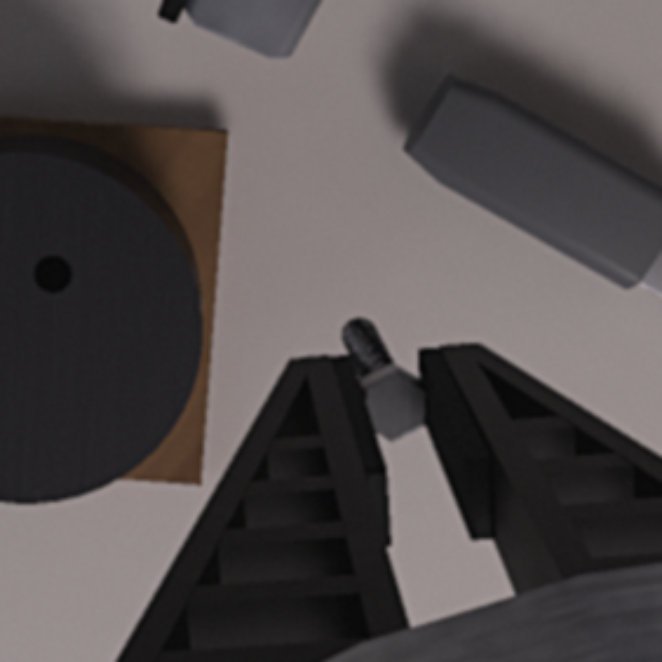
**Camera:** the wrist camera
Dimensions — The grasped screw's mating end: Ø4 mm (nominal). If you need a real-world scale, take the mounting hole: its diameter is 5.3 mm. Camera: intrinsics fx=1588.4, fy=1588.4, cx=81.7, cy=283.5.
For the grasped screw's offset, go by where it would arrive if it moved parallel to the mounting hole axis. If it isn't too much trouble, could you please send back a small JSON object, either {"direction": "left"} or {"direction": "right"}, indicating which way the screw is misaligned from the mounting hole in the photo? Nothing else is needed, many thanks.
{"direction": "right"}
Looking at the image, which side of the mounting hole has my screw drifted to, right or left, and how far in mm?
Right, 37 mm
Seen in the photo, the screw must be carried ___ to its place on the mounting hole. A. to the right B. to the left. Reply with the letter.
B
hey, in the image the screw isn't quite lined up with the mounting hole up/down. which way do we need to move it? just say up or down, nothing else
down
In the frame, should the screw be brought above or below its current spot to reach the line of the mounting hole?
Below
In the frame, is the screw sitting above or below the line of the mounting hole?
Above
